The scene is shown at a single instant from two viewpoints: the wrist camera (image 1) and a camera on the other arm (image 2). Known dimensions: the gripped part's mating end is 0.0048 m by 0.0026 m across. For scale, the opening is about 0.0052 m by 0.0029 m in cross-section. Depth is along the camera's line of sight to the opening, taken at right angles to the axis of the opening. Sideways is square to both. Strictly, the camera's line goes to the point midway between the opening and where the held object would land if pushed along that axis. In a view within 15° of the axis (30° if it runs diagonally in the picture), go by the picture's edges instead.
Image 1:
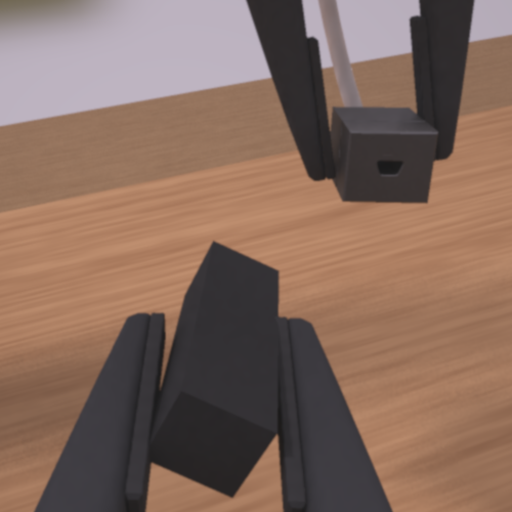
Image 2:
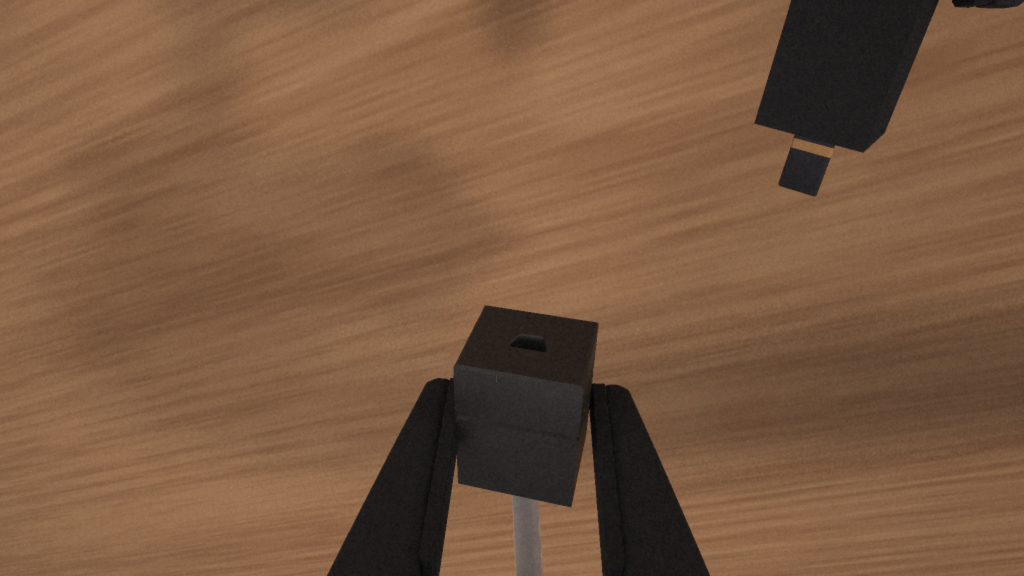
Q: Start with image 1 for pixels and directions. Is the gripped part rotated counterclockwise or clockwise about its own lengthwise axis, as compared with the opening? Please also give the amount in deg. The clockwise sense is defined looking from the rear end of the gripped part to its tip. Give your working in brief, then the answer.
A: Across its tip, its midline runs from (222, 256) to (245, 267)
Matched to the opening, that would run from (221, 260) to (246, 262)
So it's rolled about 24° clockwise
Final answer: Clockwise, 24°

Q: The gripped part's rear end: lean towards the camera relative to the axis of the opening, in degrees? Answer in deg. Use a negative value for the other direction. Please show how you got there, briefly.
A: Tip at (233, 261)
30 mm back along its center line: (219, 361)
If it were straight, that would be at (236, 353)
The difference has a component of 3.3 px away from the camera
At about 6.2 px/mm, that's 3.3 / 6.2 = 0.5 mm
Its rear end leans asin(0.5 / 30) = 1° that way, so its tip points towards the camera
Final answer: -1

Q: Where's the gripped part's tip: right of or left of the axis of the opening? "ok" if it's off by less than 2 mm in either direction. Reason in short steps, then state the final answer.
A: Tip at (233, 261), opening at (389, 168)
Gap along the axis ≈ 22.2 mm
Pushed straight in, it lands at (232, 216)
Its miss has a component of 163.9 px left
Scale that way ≈ 4.88 px/mm
Offset = 163.9 / 4.88 = 33.6 mm
Final answer: Left
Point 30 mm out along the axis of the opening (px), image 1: (432, 223)
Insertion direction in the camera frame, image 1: [0.07, -0.38, 0.92]
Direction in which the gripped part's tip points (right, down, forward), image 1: [0.15, -0.42, 0.90]
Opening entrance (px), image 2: (529, 342)
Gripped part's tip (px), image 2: (799, 188)
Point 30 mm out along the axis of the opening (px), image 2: (538, 133)
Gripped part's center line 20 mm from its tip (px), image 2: (859, 19)
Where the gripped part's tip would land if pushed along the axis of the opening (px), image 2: (759, 330)
